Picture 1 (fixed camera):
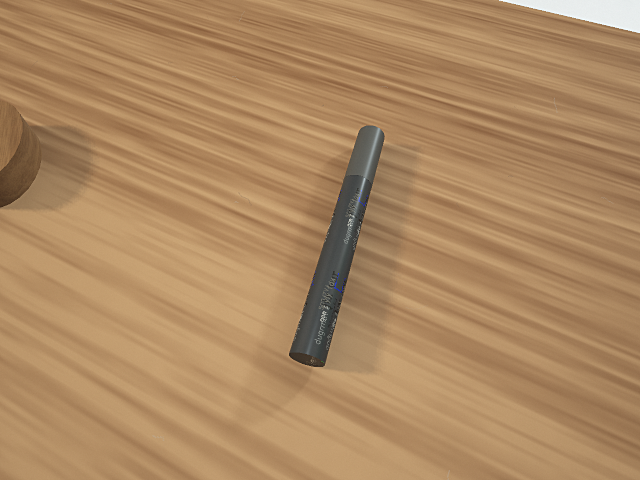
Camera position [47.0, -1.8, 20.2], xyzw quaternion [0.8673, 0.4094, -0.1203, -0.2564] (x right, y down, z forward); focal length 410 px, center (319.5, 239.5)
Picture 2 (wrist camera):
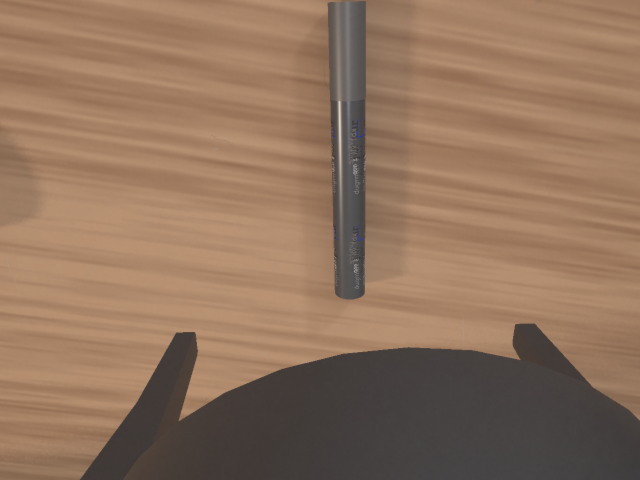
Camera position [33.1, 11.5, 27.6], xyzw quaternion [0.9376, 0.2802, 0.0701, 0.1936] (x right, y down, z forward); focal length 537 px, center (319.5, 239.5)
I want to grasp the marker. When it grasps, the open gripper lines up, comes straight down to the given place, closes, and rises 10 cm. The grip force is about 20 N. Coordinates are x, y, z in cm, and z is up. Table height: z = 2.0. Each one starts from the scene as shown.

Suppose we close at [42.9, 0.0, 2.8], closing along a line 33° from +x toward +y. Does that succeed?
No.

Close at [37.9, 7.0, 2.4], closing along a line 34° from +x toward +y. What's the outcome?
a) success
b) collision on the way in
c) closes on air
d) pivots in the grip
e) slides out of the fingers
a

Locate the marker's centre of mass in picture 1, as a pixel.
[344, 227]

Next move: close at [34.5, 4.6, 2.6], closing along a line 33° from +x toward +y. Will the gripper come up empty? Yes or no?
Yes

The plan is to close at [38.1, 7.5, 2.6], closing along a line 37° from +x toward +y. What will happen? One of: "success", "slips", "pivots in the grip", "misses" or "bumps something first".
success

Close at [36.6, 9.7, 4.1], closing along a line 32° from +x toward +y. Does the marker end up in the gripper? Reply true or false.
false

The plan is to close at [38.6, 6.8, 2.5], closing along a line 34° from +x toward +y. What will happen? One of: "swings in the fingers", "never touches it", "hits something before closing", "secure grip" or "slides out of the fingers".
secure grip

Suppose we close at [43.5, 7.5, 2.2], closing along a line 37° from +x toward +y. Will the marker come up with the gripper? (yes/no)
no

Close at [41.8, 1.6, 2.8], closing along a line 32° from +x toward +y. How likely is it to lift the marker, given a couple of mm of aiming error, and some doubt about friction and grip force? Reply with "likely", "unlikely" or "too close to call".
likely

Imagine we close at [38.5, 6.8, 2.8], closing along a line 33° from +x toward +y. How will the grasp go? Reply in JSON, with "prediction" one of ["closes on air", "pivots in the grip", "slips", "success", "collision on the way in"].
{"prediction": "success"}

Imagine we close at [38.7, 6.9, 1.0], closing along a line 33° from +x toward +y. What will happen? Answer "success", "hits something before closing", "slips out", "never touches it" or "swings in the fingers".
hits something before closing
